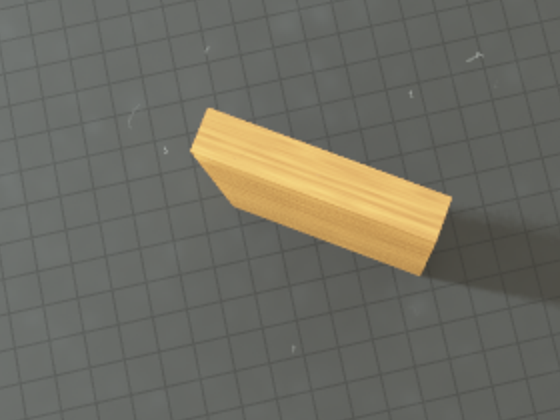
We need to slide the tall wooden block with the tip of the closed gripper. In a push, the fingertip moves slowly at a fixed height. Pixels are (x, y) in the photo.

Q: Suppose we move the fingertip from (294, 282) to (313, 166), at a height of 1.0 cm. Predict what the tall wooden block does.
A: It slides, and turns clockwise by about 35° (seen from above).
